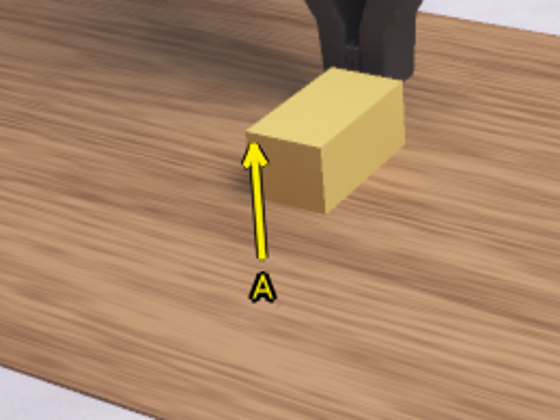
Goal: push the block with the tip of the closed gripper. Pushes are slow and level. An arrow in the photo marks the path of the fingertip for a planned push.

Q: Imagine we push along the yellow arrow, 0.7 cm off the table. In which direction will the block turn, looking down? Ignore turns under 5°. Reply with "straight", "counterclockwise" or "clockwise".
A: clockwise
